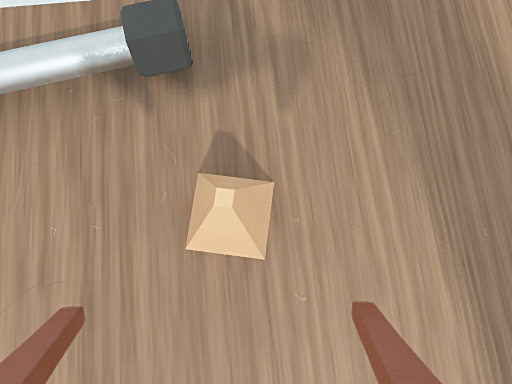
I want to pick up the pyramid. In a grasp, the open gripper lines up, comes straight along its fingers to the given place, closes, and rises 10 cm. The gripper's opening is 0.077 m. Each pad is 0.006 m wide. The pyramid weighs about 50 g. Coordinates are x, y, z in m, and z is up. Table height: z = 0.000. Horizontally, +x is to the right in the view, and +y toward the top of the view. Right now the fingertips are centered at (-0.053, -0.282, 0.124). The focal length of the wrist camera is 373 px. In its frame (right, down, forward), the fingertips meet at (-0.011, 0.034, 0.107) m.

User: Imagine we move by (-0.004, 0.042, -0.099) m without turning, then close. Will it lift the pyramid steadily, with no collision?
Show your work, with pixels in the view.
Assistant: Open fingertips: (161, 220) and (296, 218)
Their height above the table: 0.026 m
Way in: clear.
The fingers overlap it by 0.014 m from their tips.
Width at the pads: 0.031 m
Once gripped, the pads press on it about 20° from head-on.
Weight: about 50 g
Center of mass: (229, 210)
The pads can hold that.
Answer: Yes.

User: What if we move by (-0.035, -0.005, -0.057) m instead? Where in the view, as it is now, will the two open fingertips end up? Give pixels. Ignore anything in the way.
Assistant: (60, 313) and (238, 310)

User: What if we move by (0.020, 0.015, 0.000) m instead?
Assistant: (157, 262) and (416, 257)

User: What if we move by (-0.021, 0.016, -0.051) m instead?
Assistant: (90, 263) and (269, 260)

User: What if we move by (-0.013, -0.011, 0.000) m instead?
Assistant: (32, 355) and (306, 350)

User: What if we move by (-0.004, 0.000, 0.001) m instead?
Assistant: (68, 314) and (339, 309)

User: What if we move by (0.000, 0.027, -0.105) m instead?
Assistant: (169, 247) and (302, 245)
